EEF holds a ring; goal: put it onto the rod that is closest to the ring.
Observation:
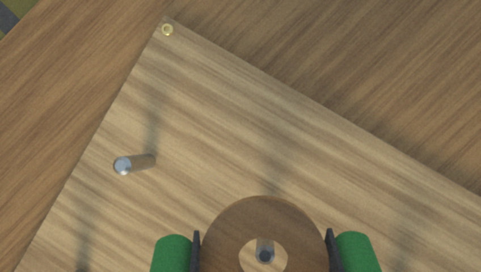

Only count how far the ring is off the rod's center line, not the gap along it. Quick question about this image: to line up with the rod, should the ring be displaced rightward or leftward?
It should be displaced rightward.
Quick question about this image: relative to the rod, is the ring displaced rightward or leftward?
It's displaced leftward.
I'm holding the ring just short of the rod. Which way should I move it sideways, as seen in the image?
Right.
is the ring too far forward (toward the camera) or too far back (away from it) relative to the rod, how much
too far forward, 0.8 mm
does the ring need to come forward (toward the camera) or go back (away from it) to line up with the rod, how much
back, 0.8 mm
